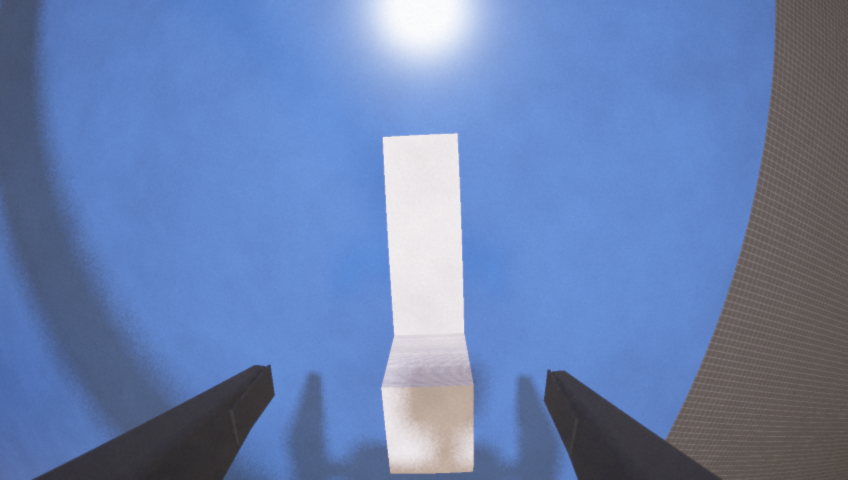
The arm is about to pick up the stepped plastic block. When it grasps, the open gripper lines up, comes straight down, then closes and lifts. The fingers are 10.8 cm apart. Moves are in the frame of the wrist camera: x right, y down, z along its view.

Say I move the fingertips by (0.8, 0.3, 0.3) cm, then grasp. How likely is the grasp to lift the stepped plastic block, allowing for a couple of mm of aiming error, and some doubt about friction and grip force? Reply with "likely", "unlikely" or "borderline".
borderline

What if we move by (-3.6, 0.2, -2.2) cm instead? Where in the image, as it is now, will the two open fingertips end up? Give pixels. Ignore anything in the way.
(171, 393) and (458, 417)

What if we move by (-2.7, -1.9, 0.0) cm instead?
(211, 330) and (479, 340)

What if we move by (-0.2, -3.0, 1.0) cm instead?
(271, 303) and (536, 306)

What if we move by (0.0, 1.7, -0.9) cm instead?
(270, 427) and (549, 433)

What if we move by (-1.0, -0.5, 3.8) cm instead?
(278, 345) and (502, 350)

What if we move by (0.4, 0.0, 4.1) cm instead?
(307, 354) and (529, 357)

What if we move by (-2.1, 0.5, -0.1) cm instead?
(227, 388) and (493, 402)

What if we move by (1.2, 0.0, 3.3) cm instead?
(321, 359) and (551, 360)
